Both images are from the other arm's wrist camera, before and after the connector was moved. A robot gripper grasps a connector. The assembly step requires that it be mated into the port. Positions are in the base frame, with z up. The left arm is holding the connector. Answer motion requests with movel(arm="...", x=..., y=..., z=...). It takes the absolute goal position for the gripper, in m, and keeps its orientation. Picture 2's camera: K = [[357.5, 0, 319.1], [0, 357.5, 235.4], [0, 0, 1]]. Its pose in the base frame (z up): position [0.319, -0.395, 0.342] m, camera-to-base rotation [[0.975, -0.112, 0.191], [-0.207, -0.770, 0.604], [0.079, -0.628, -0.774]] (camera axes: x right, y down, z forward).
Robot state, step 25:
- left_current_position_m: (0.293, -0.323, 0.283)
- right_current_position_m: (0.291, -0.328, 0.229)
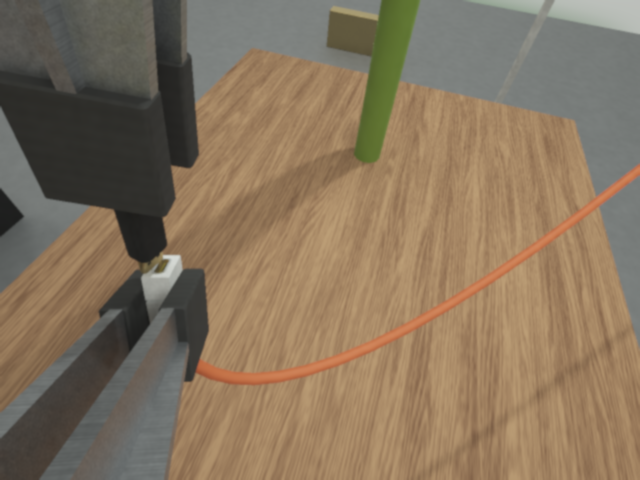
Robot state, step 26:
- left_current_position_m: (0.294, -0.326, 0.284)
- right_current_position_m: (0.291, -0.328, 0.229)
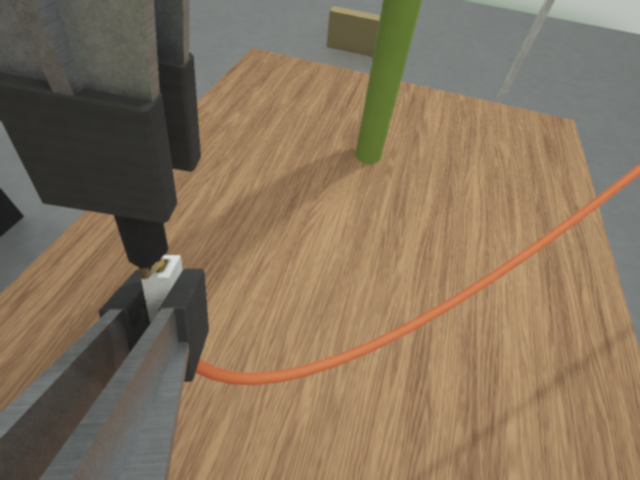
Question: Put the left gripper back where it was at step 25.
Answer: movel(arm="left", x=0.293, y=-0.323, z=0.283)
